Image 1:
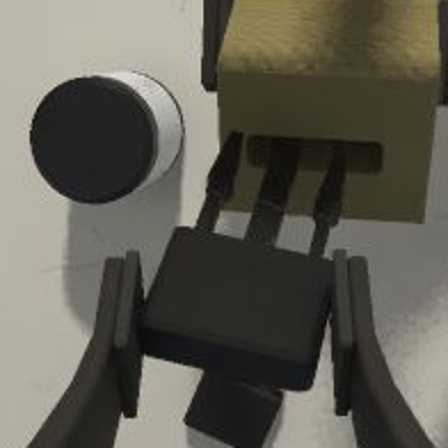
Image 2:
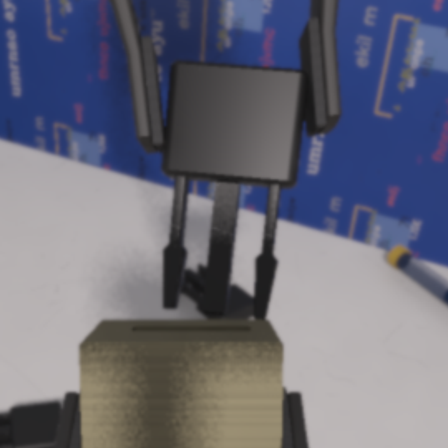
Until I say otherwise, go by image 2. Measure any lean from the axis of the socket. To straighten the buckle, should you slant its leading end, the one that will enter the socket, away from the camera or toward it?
away

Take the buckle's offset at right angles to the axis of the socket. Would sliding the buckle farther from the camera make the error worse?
No

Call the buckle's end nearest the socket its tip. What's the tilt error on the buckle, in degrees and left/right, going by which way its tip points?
6° left

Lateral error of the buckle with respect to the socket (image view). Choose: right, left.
Right
